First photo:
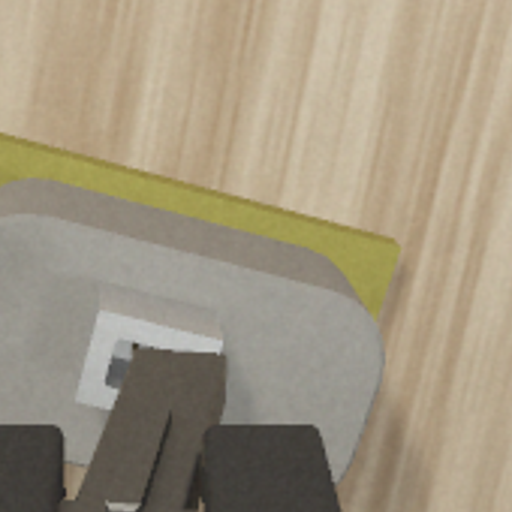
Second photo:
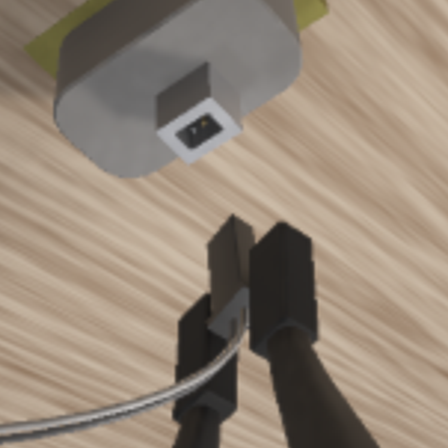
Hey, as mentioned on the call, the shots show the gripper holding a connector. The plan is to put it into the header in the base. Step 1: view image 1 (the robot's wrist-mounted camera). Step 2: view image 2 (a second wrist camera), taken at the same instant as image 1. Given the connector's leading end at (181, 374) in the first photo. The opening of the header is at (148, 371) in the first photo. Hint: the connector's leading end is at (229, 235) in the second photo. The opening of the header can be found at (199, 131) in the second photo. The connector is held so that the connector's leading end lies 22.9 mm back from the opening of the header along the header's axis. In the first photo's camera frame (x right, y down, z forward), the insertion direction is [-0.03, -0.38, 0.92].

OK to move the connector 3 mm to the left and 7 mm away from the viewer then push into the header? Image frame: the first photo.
No. Tilt the connector's rear end 13.1° to the right and 7.3° toward the viewer, pivoting on its tip. Twist it 15.3° clockwise, as seen from its rear end. Then make that move, and slide it straight in.

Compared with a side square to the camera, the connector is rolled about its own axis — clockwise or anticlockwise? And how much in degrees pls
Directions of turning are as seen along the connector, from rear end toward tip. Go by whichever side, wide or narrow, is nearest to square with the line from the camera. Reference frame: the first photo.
Anticlockwise, 15.7°
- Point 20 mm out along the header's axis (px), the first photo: (156, 442)
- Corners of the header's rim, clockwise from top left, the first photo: (116, 337), (194, 357), (180, 404), (103, 385)
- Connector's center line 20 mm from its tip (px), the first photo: (140, 499)
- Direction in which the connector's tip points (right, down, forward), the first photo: [0.18, -0.51, 0.84]
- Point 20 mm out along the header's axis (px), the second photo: (202, 200)
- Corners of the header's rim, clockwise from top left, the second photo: (173, 134), (208, 111), (225, 129), (190, 151)
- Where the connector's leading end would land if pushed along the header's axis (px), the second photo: (223, 155)
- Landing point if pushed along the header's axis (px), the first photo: (167, 302)
